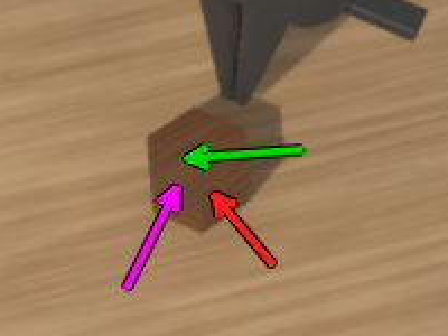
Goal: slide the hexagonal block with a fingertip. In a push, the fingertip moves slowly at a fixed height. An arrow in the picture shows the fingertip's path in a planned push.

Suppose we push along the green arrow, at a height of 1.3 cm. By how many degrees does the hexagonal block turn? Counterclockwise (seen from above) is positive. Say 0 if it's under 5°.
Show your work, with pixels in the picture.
The push goes from (300, 149) to (188, 158).
In the picture, it goes mostly left.
The center of mass is at (197, 171).
The push's line passes above the center of mass.
Pushing left, above the center of mass, turns it counterclockwise.
Answer: 35
